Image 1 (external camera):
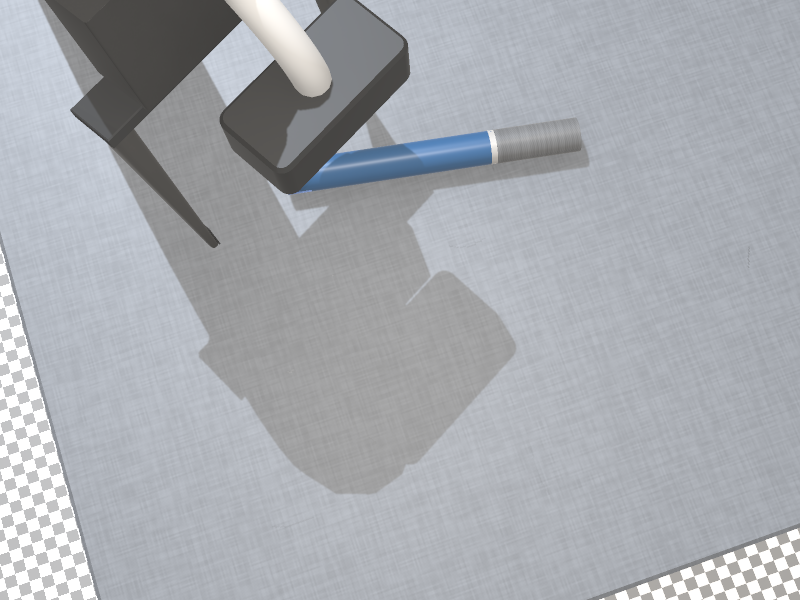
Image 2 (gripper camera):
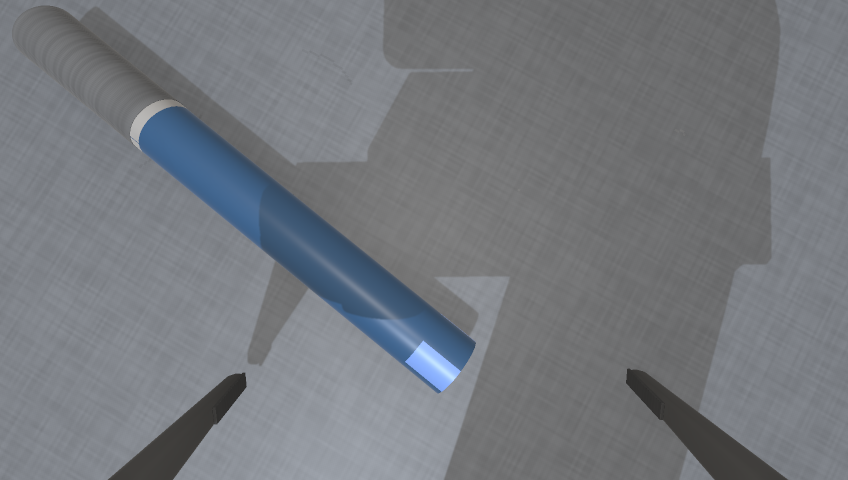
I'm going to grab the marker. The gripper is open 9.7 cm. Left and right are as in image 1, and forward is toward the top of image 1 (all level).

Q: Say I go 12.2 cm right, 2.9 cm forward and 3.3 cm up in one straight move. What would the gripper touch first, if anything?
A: Nothing
